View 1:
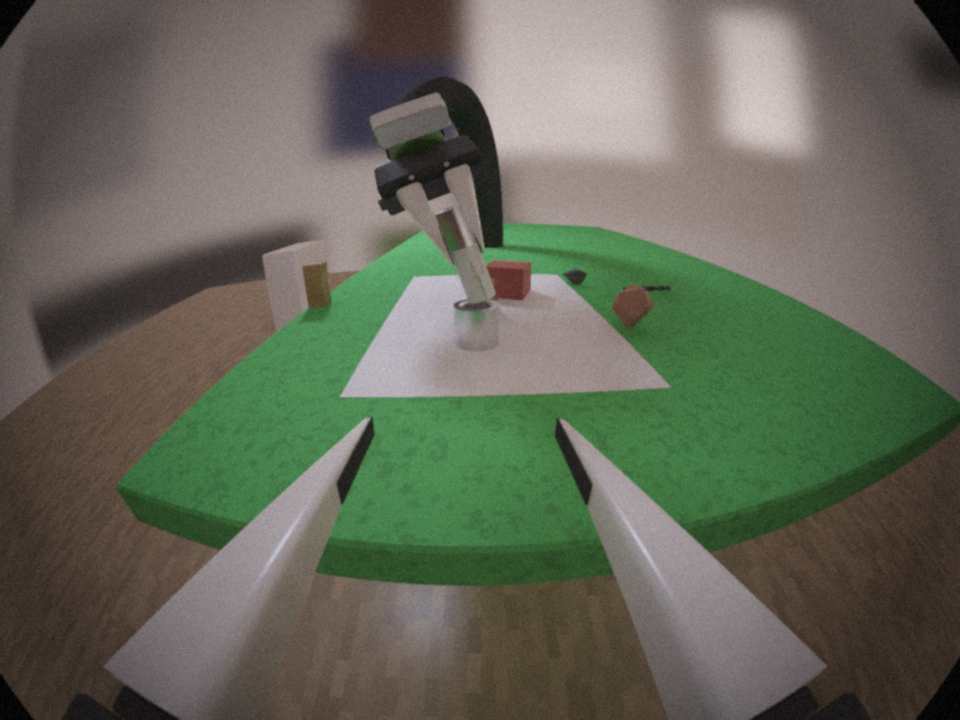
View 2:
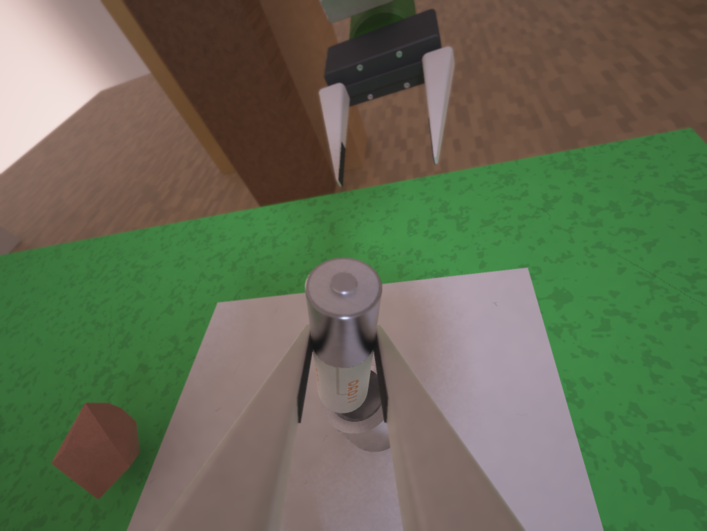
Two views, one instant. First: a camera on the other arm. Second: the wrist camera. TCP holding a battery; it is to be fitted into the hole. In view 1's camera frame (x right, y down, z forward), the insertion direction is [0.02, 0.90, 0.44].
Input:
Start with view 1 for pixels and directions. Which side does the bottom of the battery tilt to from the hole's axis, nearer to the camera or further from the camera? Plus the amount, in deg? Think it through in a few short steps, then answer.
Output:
If it were straight, the battery would be seen about 74° from end-on
It's seen about 72° from end-on
Its rear end leans 74 - 72 = 2° nearer to the camera, so its bottom points further from the camera
So: 2° further
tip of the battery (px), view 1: (482, 297)
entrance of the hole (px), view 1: (476, 304)
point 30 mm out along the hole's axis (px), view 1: (475, 265)
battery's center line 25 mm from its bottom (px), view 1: (470, 266)
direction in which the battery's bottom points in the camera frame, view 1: [0.34, 0.82, 0.45]
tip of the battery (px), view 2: (342, 387)
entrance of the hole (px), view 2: (356, 390)
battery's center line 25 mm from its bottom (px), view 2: (343, 360)
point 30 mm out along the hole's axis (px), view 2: (333, 360)
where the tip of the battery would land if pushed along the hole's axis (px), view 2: (346, 392)
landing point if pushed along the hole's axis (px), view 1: (482, 304)
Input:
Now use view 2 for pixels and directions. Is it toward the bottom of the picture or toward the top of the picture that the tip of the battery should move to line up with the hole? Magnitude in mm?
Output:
0.2 mm up
